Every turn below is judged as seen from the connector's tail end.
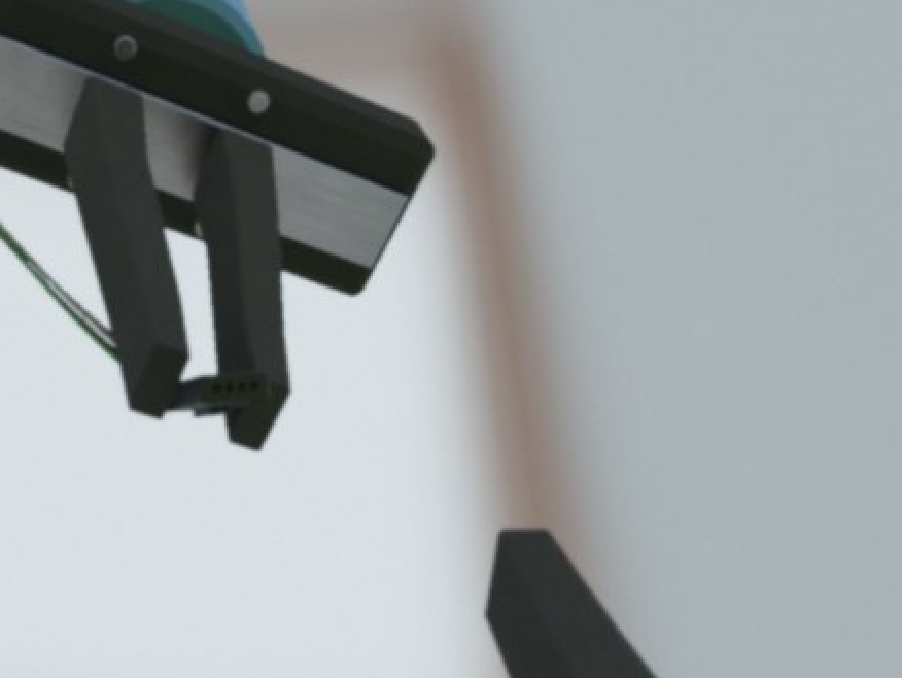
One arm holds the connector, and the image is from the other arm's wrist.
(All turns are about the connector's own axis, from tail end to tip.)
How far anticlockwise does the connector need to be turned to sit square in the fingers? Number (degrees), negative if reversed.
21.0
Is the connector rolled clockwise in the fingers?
Yes
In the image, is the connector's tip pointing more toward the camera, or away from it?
Toward
